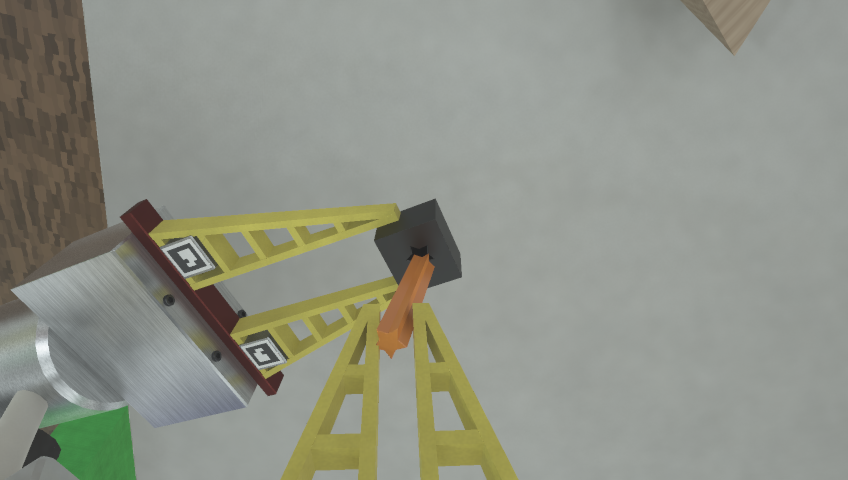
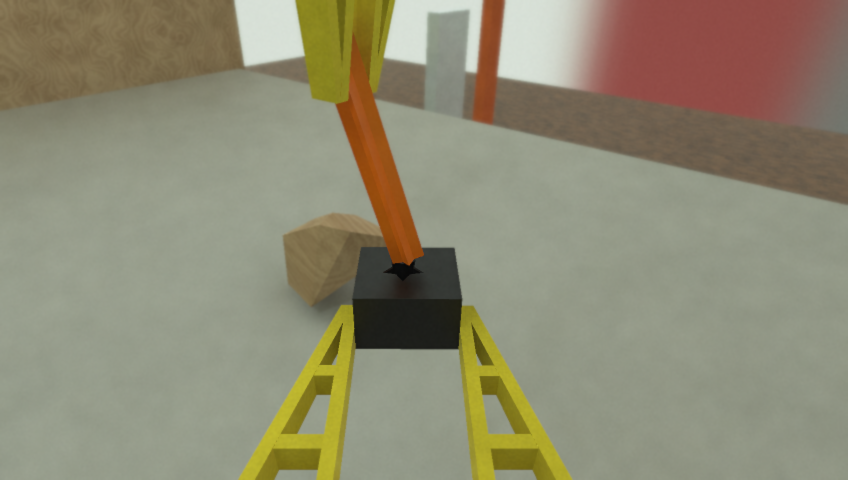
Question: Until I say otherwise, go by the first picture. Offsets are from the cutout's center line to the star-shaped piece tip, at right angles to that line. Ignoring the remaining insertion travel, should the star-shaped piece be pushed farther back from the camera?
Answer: No.

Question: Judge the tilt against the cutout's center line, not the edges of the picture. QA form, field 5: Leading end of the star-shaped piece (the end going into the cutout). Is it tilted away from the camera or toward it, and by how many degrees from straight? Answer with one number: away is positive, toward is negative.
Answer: 15°

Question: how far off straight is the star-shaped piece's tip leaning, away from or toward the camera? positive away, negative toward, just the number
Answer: +15°

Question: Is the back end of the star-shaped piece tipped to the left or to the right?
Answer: left

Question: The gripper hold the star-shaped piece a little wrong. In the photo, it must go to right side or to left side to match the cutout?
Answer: Left side

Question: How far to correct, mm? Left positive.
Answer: 1.2 mm

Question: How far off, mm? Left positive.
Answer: -1.2 mm
